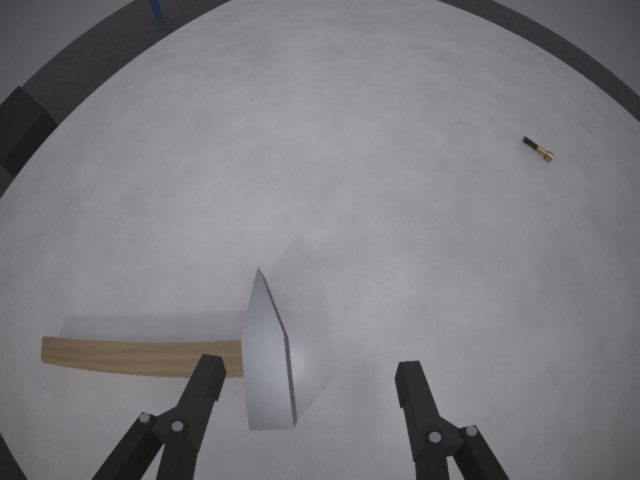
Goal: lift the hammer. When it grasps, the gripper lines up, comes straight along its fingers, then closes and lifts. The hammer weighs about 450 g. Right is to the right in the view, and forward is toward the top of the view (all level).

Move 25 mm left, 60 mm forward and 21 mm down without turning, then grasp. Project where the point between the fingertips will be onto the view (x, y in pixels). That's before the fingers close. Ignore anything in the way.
[268, 263]

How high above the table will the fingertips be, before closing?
37 mm

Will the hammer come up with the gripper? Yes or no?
No
